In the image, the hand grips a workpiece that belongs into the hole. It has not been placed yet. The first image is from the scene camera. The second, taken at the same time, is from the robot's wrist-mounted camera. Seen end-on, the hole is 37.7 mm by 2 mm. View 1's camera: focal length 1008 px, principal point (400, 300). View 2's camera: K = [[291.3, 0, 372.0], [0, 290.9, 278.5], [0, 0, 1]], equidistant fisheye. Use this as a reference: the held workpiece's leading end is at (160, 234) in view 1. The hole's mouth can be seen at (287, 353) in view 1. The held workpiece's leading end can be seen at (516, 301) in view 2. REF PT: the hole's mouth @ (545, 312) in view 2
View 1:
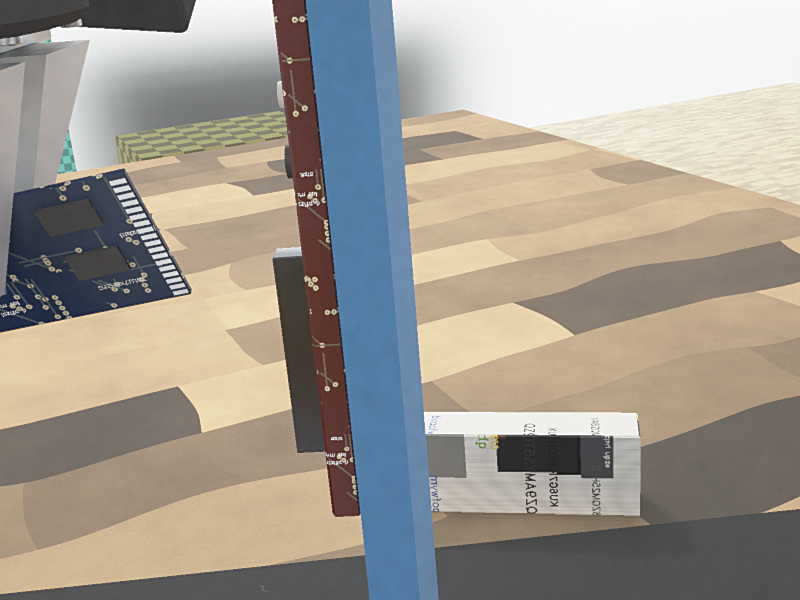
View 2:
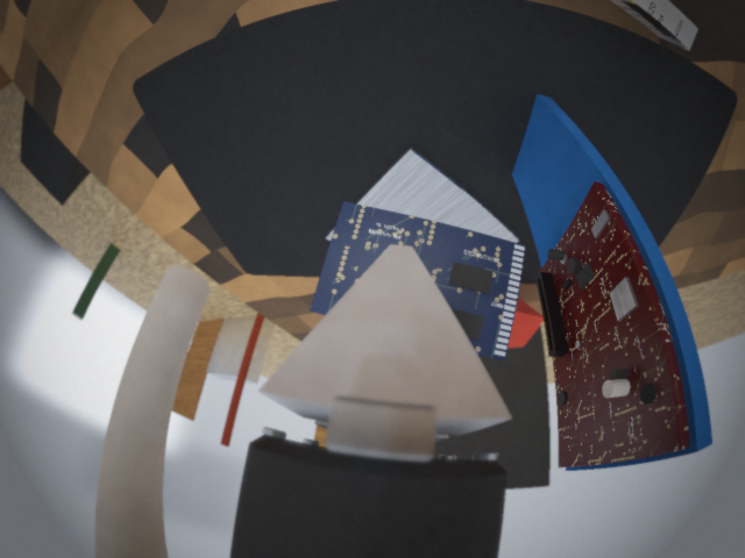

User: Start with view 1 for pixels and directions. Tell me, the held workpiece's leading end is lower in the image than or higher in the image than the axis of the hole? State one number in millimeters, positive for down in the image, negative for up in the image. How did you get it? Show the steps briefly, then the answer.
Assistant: Leading end at (160, 234), hole at (287, 353)
Gap along the axis ≈ 31.8 mm
Pushed straight in, it lands at (300, 225)
Its miss has a component of 126.4 px up in the image
Scale that way ≈ 4.76 px/mm
Offset = 126.4 / 4.76 = 26.6 mm
Answer: -26.6
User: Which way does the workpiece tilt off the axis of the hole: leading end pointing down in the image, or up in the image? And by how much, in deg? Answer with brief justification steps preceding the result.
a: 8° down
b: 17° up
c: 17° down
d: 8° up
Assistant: Leading end at (160, 234)
30 mm back along its center line: (37, 260)
If it were straight, that would be at (30, 242)
The difference has a component of 17.6 px down in the image
At about 4.4 px/mm, that's 17.6 / 4.4 = 4.0 mm
Its tail end leans asin(4.0 / 30) = 8° that way, so its leading end points up in the image
Answer: d
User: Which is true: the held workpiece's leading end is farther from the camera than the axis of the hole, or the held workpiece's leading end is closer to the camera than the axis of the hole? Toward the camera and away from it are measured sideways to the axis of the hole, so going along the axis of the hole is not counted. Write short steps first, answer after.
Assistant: View 1: leading end at (160, 234), hole at (287, 353)
View 2: leading end at (516, 301), hole at (545, 312)
Let g be the gap along the axis, d the offset away from view 1's camera, and s the offset downward in view 1
s ≈ -26.5 mm
In view 1 it looks 27.1 mm out along the axis: 0.98 g - 0.18 d - 0.01 s = 27.1
In view 2 it looks -2.5 mm across the axis (down is positive): -0.77 d - 0.64 s = -2.5
Solving: g = 32.0 mm, d = 25.3 mm
Answer: Farther
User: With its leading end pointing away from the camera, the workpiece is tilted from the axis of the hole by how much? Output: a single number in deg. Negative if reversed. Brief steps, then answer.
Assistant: Leading end at (160, 234)
30 mm back along its center line: (37, 260)
If it were straight, that would be at (30, 242)
The difference has a component of 4.9 px farther from the camera
At about 1.87 px/mm, that's 4.9 / 1.87 = 2.6 mm
Its tail end leans asin(2.6 / 30) = 5° that way, so its leading end points closer to the camera
Answer: -5
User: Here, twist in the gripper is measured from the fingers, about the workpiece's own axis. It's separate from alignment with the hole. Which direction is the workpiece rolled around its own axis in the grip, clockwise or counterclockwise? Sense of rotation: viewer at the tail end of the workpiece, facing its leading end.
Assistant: Clockwise
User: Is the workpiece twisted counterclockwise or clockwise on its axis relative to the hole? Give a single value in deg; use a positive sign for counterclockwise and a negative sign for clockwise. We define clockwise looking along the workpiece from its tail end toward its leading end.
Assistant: -24
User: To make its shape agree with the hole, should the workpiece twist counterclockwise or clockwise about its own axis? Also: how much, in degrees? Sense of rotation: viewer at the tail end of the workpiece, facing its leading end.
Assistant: 24° counterclockwise
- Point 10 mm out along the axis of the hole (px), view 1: (237, 356)
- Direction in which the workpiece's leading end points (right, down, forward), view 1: [0.97, -0.19, -0.15]
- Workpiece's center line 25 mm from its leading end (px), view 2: (441, 282)
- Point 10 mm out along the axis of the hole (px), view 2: (527, 310)
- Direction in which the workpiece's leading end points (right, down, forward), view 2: [0.96, 0.24, -0.14]
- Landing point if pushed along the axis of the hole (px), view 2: (593, 308)
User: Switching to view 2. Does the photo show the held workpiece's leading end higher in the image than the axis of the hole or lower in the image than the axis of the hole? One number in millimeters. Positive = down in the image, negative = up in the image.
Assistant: -2.9
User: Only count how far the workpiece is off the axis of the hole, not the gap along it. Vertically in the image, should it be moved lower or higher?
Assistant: Lower
